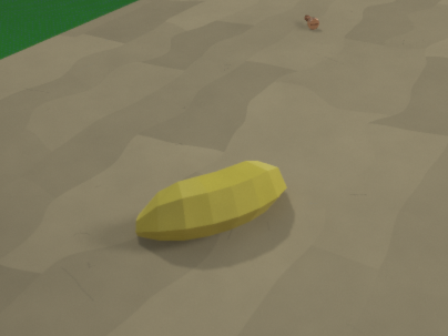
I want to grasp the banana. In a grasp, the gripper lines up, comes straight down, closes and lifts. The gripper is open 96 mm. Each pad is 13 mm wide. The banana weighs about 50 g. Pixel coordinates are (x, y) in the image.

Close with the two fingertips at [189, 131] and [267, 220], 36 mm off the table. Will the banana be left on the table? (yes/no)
yes
